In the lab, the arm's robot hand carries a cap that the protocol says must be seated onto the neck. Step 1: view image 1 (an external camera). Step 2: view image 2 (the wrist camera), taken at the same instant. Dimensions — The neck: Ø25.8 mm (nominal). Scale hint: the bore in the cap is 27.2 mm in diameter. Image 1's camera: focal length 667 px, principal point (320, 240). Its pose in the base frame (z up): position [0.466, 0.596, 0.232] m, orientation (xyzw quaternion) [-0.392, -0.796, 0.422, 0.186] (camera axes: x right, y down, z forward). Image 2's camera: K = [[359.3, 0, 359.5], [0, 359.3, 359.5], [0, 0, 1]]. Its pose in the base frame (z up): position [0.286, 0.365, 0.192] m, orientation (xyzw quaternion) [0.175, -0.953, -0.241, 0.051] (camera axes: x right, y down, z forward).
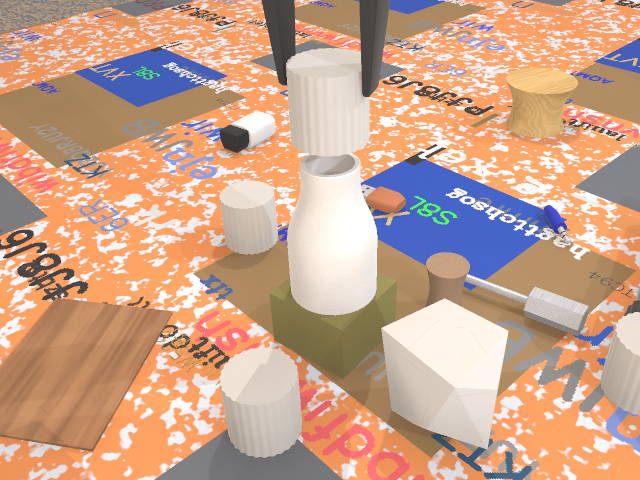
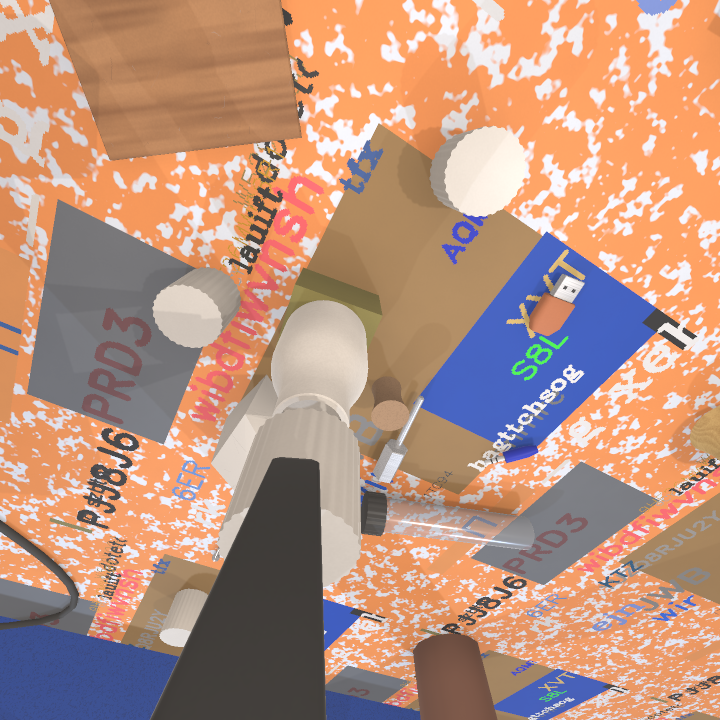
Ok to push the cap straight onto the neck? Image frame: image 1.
Yes. It's lined up and straight, so guide it straight on.
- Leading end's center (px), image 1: (330, 138)
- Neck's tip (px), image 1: (329, 162)
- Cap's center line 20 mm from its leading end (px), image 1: (328, 91)
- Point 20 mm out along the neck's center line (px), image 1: (328, 118)
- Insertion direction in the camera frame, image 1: [0.04, 0.82, 0.57]
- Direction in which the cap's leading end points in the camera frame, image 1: [0.04, 0.82, 0.58]
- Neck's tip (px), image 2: (310, 426)
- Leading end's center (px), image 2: (306, 451)
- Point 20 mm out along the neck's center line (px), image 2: (302, 471)
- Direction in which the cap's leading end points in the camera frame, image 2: [-0.01, -0.48, 0.88]
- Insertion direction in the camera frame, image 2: [-0.01, -0.48, 0.88]
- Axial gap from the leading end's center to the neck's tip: 0.0113 m
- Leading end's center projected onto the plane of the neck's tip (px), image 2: (310, 427)
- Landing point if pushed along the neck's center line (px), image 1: (330, 162)
